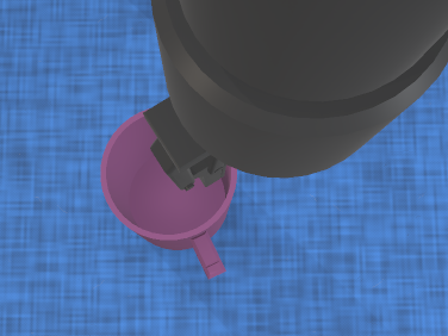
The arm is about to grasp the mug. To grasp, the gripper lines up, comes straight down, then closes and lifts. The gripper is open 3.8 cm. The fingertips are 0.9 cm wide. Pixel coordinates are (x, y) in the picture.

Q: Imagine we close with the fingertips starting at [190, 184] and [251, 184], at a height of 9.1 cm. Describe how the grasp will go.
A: It's held firmly, and lifts cleanly.
